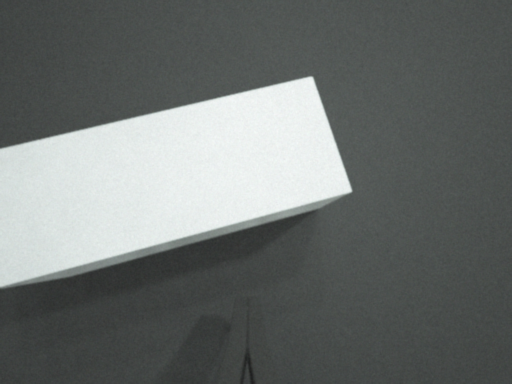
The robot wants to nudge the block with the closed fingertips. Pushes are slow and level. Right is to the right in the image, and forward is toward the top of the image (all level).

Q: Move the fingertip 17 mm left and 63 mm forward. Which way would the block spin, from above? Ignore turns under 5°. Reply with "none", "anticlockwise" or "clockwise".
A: anticlockwise
